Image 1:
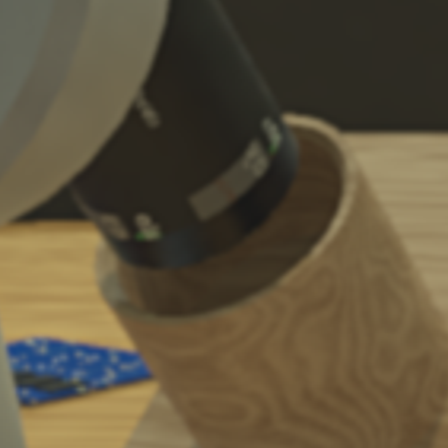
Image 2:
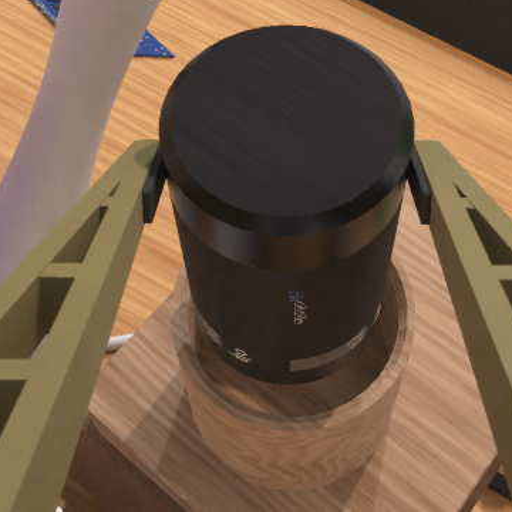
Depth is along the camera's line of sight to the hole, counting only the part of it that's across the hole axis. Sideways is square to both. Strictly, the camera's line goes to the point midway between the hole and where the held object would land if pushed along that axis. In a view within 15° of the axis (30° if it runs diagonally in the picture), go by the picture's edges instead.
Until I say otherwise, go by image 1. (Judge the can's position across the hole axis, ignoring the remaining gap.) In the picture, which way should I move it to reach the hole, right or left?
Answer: right
